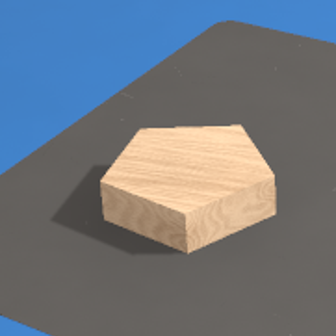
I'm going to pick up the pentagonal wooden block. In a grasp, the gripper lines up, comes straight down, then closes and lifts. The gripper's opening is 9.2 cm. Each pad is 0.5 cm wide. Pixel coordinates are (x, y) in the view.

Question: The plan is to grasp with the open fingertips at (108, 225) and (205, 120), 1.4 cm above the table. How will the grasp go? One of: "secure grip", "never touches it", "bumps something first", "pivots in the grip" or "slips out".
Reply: secure grip
